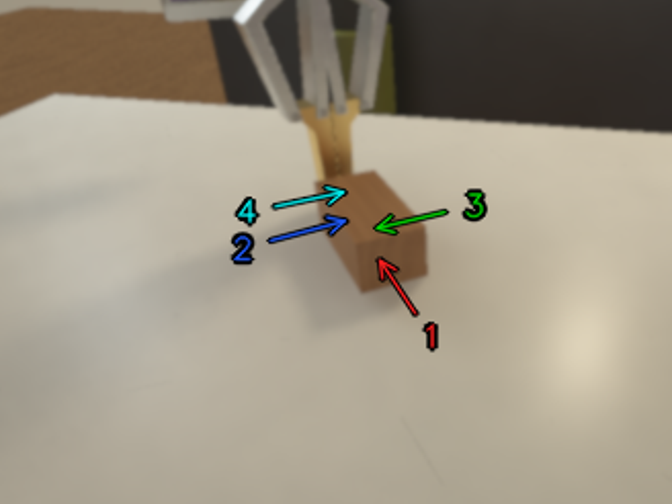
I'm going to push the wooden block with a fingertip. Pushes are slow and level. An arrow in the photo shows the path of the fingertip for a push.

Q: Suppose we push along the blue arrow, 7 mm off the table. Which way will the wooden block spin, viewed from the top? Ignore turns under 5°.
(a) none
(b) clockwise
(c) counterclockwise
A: b
